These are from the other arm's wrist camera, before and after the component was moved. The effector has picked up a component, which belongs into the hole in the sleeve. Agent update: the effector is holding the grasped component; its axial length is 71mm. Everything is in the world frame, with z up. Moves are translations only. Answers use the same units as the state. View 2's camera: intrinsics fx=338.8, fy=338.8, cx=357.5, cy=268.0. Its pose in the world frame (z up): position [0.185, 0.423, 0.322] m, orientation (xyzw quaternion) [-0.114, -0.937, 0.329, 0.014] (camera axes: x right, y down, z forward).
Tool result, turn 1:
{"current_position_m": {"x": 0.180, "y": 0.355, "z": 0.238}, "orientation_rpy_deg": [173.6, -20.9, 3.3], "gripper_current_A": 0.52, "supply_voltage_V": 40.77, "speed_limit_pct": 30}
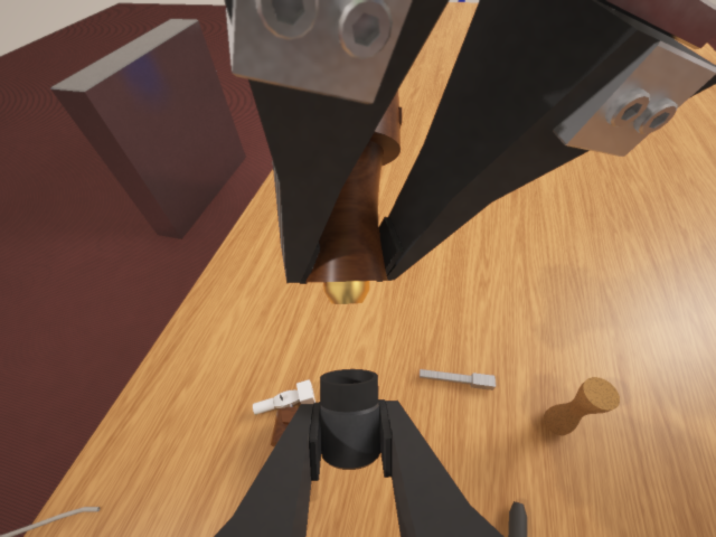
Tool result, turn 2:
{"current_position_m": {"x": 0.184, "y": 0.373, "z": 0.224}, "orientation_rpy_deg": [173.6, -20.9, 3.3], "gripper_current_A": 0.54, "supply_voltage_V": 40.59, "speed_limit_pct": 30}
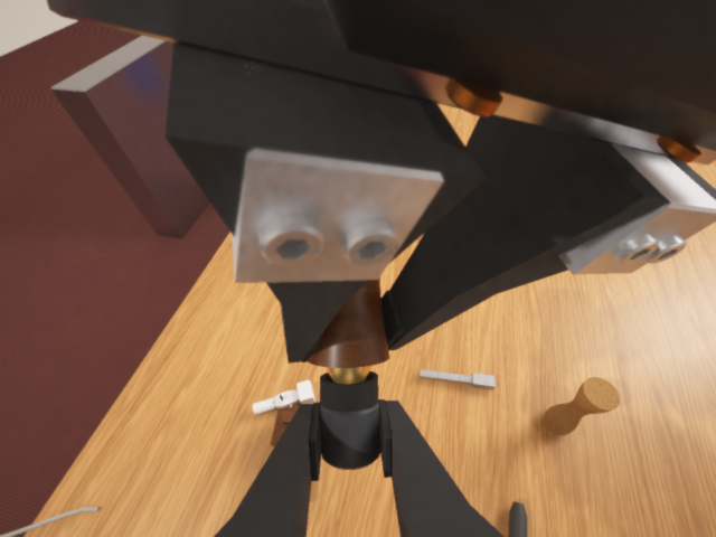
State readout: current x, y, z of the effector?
{"x": 0.184, "y": 0.373, "z": 0.224}
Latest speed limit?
30%
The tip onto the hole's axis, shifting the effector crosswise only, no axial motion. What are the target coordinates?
{"x": 0.184, "y": 0.371, "z": 0.221}
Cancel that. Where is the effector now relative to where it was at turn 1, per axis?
{"x": 0.004, "y": 0.018, "z": -0.014}
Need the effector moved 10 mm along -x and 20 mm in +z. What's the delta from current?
{"x": -0.010, "y": 0.000, "z": 0.020}
